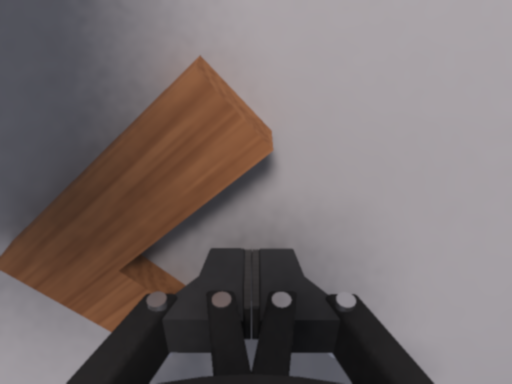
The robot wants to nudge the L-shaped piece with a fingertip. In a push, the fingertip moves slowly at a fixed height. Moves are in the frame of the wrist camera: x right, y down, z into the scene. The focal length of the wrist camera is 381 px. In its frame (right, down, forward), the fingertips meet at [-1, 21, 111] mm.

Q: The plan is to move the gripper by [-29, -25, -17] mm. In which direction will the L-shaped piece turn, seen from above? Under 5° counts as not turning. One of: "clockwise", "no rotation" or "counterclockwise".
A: counterclockwise

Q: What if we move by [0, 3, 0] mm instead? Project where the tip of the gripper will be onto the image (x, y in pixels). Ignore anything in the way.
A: [251, 275]
